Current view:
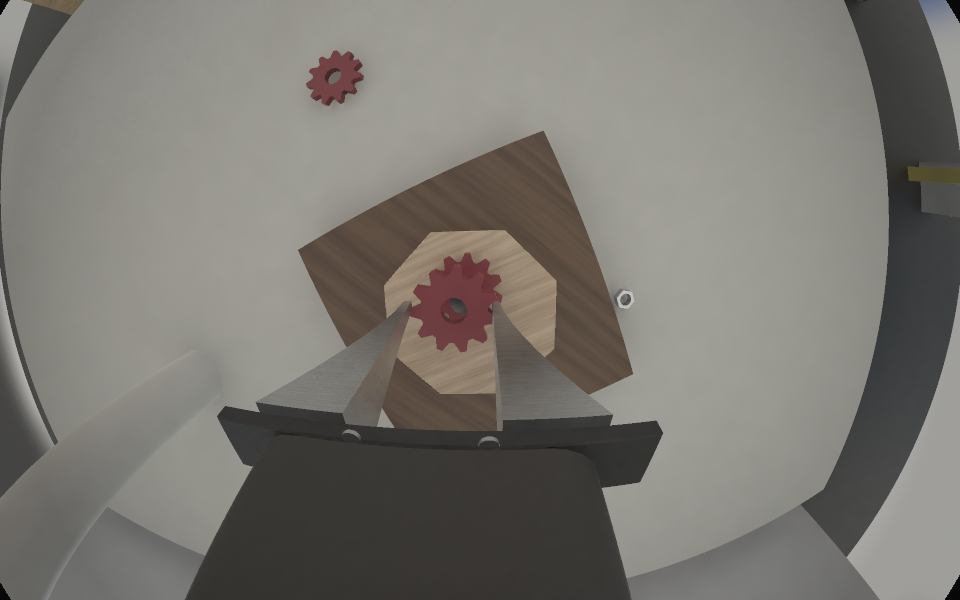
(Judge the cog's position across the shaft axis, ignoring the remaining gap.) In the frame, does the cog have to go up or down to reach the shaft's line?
It has to go up in the frame.
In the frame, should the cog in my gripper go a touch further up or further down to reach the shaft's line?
up
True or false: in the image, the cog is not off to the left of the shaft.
False
